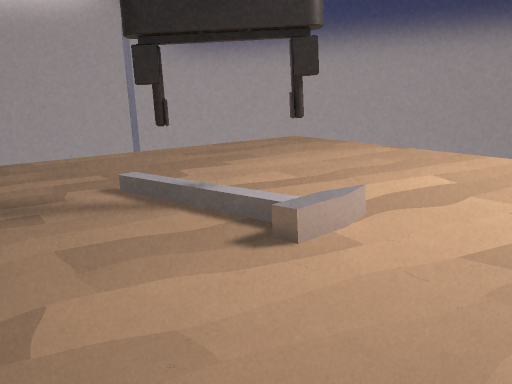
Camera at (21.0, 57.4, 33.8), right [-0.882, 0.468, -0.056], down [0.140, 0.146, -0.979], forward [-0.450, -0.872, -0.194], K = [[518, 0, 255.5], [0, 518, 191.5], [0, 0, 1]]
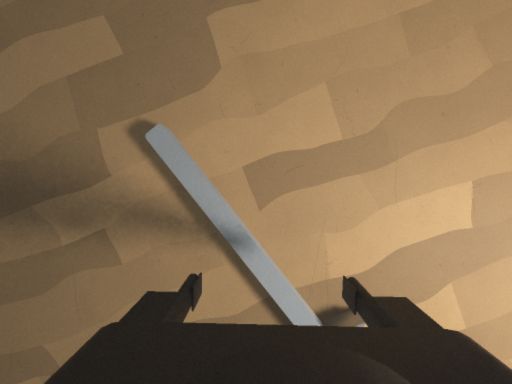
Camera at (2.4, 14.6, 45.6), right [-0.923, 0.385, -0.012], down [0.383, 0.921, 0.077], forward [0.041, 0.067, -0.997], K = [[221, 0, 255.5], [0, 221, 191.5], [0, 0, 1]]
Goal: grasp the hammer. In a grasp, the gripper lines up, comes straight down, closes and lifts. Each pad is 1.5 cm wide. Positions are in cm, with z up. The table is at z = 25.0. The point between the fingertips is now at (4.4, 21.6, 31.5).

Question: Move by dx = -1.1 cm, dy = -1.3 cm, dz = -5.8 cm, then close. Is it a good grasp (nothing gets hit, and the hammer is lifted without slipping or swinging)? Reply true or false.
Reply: false

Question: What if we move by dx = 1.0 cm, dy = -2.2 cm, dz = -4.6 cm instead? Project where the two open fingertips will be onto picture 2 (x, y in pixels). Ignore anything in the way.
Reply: (195, 239) and (302, 241)

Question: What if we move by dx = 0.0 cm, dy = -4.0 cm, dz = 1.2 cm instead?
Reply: (170, 234) and (326, 237)

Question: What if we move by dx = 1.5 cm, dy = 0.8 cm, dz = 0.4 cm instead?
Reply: (184, 305) and (327, 308)
